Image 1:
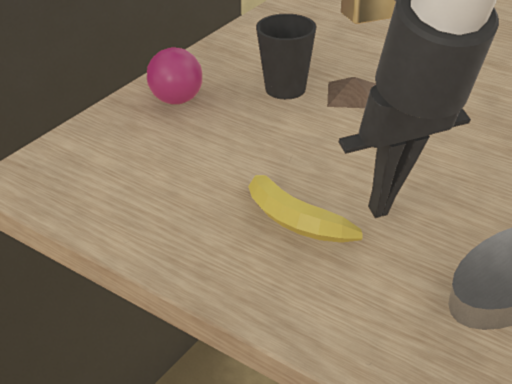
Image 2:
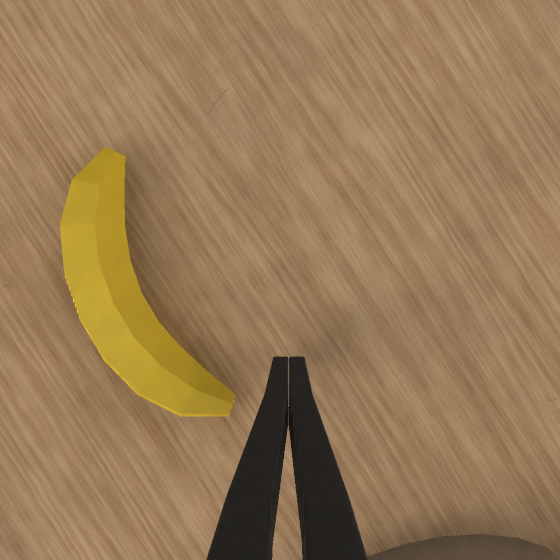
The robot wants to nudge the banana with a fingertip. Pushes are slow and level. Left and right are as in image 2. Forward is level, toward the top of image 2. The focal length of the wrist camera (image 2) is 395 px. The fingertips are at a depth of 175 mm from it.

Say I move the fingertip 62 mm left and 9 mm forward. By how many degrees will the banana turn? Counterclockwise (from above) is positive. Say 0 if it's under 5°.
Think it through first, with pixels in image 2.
The push goes from (288, 372) to (149, 351).
In image 2, it goes mostly left.
The center of mass is at (124, 300).
The push's line passes below the center of mass.
Pushing left, below the center of mass, turns it clockwise.
Answer: -21
